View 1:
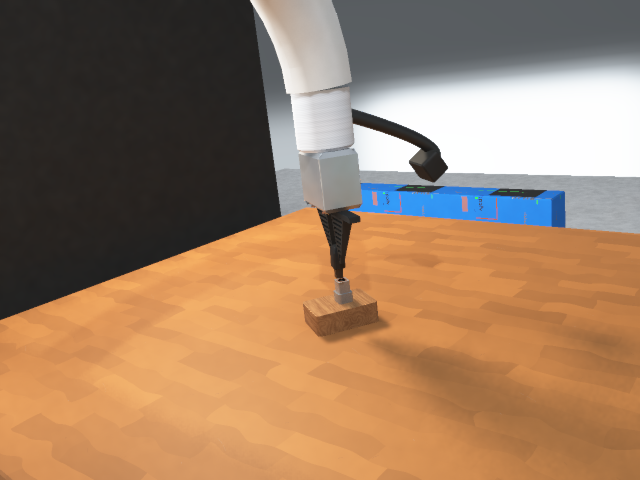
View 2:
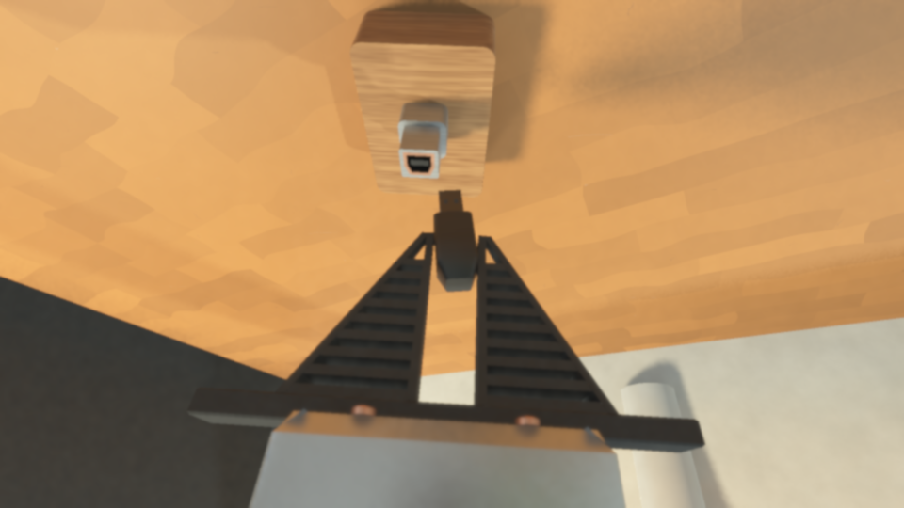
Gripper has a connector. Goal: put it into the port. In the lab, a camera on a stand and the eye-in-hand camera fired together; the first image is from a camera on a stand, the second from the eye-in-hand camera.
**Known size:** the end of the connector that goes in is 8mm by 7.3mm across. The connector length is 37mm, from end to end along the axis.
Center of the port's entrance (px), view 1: (341, 280)
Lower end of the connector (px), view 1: (338, 276)
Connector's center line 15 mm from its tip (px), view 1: (338, 264)
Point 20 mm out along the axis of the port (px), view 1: (339, 262)
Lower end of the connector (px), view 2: (449, 196)
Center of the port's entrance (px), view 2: (419, 164)
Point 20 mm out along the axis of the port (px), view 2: (413, 206)
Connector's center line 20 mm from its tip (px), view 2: (454, 241)
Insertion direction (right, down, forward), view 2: [0.05, -0.82, 0.57]
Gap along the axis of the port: 8.4 mm
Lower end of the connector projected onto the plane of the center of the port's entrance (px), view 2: (450, 180)
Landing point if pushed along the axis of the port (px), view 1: (339, 284)
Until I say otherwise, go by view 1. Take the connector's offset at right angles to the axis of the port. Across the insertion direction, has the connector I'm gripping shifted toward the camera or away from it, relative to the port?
It has shifted toward the camera.
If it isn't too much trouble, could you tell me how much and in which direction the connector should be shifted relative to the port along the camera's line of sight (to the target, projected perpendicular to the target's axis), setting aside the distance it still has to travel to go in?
12.9 mm away from the camera
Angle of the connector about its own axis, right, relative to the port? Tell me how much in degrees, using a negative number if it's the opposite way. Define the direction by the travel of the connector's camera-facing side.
-1
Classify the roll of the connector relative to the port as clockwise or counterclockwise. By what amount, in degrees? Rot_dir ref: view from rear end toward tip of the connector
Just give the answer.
1 degree clockwise
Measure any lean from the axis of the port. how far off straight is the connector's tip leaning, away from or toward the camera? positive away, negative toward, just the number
+7°
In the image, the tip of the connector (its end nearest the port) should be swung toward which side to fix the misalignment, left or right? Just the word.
right
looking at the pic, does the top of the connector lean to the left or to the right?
right
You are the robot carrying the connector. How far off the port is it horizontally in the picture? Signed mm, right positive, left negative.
-2.8 mm
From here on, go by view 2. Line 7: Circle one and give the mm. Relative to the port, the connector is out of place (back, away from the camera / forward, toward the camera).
Back, away from the camera, 5.7 mm
